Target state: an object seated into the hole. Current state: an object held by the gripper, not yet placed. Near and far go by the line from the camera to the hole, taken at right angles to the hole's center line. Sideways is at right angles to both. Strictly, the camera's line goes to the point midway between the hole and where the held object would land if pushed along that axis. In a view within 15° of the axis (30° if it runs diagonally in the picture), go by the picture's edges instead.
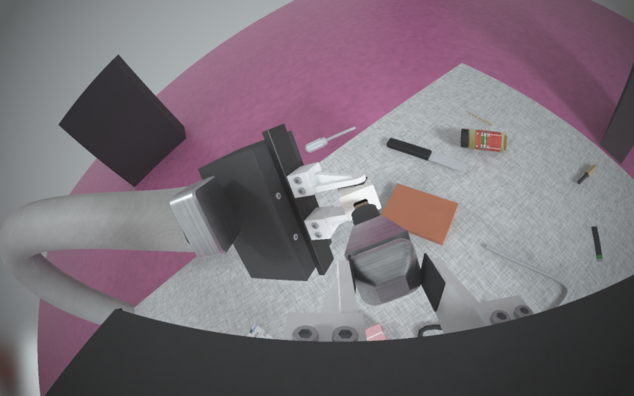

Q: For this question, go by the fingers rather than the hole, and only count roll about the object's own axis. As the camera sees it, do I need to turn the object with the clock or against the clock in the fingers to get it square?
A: with
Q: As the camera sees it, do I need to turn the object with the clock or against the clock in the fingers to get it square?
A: with
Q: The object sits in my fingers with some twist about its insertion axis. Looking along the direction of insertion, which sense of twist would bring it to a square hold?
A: Clockwise
